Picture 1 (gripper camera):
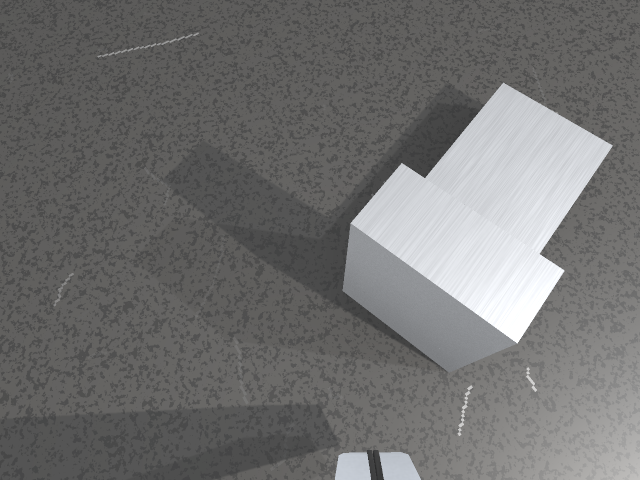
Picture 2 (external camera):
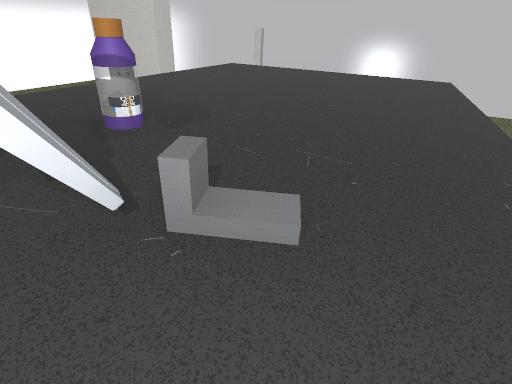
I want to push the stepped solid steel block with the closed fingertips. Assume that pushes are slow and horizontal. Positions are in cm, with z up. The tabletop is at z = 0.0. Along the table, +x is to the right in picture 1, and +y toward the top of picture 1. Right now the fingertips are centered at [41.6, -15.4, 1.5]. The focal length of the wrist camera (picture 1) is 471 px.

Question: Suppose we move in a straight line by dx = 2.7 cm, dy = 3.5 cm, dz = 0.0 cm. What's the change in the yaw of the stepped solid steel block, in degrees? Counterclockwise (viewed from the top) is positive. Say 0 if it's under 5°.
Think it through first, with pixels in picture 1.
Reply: The push goes from [372, 465] to [477, 309].
In picture 1, it goes mostly up.
The center of mass is at [465, 234].
The push's line passes right of the center of mass.
Pushing up, right of the center of mass, turns it counterclockwise.
Answer: 17

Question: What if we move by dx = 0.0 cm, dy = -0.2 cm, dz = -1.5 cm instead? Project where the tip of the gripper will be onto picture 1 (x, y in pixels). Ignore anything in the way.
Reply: [367, 470]

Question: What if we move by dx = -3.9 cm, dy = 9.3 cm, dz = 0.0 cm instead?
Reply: [226, 114]

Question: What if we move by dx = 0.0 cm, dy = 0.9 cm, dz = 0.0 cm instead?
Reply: [370, 419]

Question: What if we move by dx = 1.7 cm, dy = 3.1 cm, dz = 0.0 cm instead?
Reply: [438, 325]
